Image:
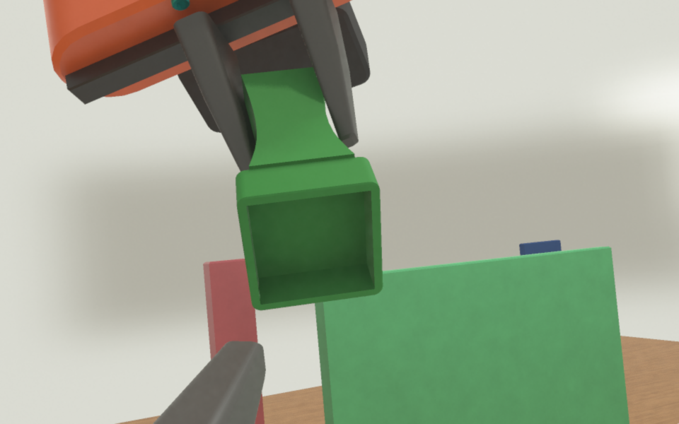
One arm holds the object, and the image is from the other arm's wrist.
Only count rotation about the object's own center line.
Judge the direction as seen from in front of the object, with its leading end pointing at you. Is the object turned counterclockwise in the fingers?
No
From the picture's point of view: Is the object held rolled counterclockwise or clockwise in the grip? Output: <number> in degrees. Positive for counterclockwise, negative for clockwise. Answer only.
-18
